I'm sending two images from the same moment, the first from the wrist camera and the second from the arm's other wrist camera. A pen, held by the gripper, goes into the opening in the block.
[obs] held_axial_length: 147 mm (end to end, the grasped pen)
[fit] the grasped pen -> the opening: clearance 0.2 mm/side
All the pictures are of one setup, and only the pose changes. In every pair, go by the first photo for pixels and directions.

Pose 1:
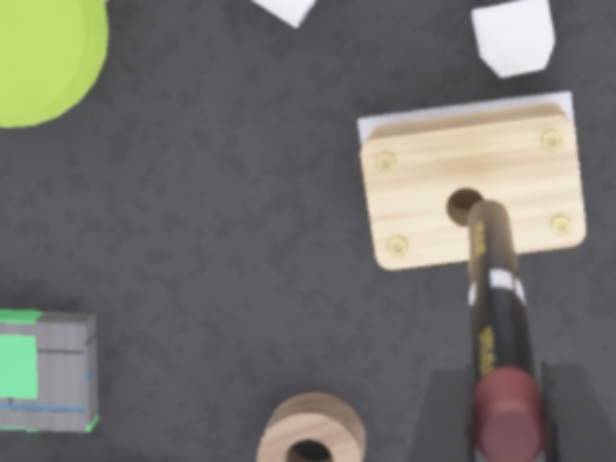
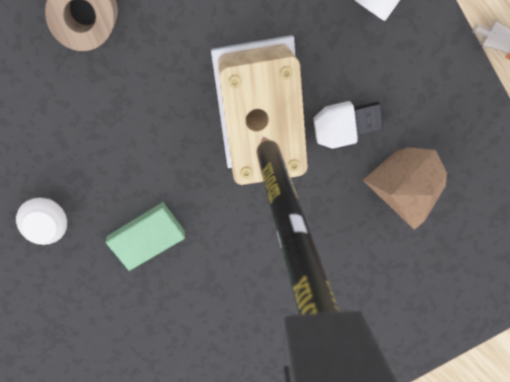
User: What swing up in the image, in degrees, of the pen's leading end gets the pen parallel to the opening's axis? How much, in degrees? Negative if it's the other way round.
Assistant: 0
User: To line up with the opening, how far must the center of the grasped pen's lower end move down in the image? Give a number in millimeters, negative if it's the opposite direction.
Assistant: 2
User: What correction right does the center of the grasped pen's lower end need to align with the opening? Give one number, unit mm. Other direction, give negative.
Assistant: -5
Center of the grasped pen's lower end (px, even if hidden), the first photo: (487, 204)
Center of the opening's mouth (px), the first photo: (466, 207)
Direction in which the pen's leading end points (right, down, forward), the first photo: [0.00, -0.24, 0.97]

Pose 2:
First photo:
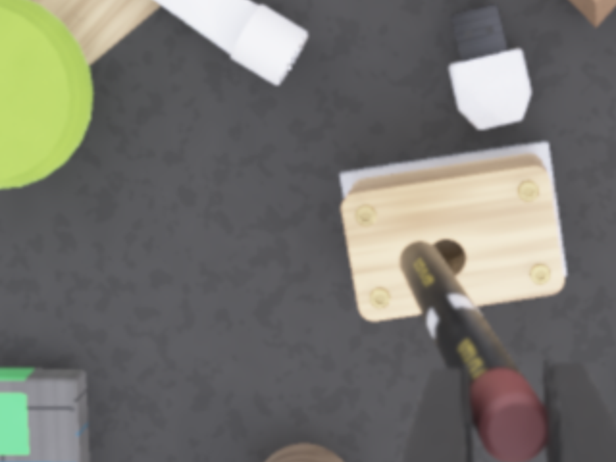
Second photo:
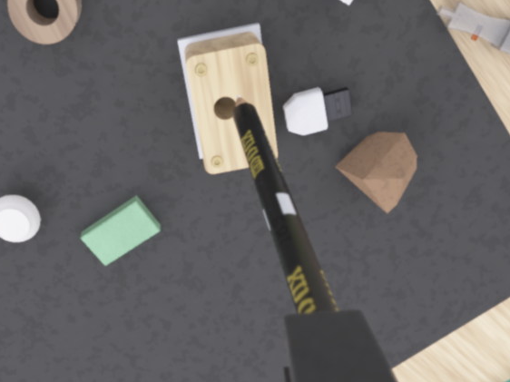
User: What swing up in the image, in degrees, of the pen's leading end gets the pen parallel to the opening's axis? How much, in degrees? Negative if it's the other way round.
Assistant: 3
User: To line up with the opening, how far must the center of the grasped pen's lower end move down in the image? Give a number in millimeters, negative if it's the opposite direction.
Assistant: 4
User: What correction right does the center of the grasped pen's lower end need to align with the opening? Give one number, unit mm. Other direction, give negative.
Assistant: 8
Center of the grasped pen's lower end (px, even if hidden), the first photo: (413, 249)
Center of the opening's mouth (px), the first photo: (446, 258)
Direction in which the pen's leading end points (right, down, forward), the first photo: [-0.12, -0.16, 0.98]
